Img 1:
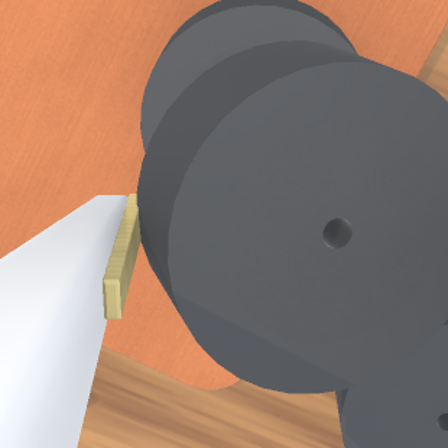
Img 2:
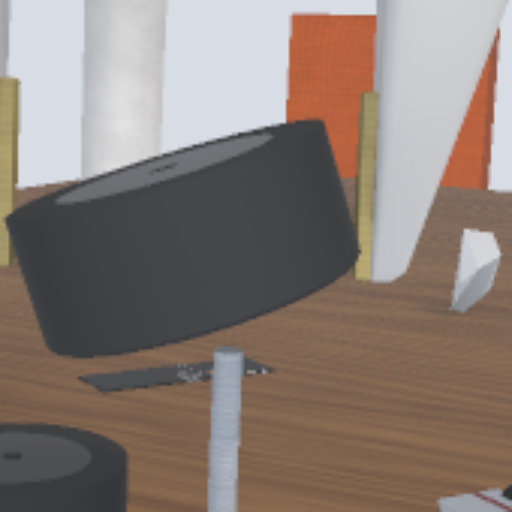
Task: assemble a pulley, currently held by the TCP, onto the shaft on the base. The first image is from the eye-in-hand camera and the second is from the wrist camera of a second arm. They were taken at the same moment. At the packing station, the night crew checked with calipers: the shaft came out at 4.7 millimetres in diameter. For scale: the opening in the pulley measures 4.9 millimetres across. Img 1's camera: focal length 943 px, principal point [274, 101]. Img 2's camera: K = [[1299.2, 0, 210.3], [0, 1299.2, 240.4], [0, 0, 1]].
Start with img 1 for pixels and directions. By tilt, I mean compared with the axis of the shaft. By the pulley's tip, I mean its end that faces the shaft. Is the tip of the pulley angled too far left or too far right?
Too far left
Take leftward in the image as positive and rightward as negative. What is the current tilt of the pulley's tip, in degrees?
19°
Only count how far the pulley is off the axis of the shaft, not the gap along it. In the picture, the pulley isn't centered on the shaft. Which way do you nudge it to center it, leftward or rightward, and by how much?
Leftward, 4.3 mm
